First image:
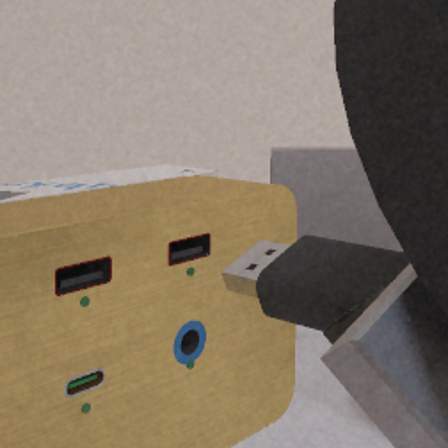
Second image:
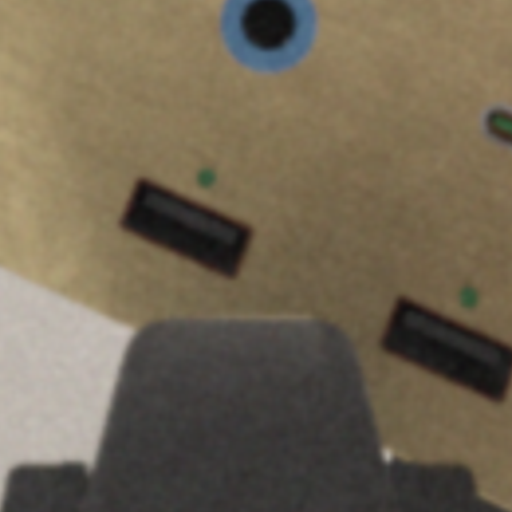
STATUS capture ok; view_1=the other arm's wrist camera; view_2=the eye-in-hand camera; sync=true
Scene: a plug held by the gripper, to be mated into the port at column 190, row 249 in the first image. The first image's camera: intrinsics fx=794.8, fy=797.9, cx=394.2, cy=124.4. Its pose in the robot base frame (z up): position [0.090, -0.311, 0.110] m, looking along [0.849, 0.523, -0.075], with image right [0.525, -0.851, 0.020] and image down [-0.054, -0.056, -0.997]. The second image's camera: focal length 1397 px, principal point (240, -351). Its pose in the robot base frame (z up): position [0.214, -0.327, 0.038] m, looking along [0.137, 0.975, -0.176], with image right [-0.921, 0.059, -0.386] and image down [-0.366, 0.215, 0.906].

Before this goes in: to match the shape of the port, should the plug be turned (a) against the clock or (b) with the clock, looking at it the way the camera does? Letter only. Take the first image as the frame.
b

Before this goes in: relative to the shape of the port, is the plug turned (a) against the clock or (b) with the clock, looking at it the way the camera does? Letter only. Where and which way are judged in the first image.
a

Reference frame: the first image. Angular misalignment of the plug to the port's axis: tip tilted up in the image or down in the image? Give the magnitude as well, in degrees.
up, 1°

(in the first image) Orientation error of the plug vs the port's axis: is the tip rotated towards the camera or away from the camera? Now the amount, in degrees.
away, 4°

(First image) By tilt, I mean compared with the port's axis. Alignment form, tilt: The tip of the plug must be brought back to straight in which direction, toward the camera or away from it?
The tip must be brought back 4° toward the camera.

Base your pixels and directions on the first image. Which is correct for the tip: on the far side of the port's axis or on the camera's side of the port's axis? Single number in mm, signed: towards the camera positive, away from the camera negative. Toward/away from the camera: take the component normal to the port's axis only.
8.2

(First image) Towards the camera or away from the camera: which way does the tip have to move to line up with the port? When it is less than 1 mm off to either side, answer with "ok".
away
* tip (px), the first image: (243, 264)
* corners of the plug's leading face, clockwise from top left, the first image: (220, 271), (260, 239), (266, 257), (226, 290)
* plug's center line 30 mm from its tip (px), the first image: (361, 291)
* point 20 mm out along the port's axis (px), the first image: (257, 261)
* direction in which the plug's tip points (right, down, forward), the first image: [-0.82, -0.06, 0.58]
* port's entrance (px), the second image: (186, 227)
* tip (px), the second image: (240, 343)
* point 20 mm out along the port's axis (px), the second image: (163, 271)
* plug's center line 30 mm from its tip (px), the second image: (240, 487)
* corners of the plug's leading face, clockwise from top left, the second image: (168, 313), (312, 313), (313, 372), (167, 372)
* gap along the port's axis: 23.6 mm
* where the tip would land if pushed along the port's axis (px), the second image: (254, 278)
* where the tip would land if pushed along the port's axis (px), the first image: (162, 248)
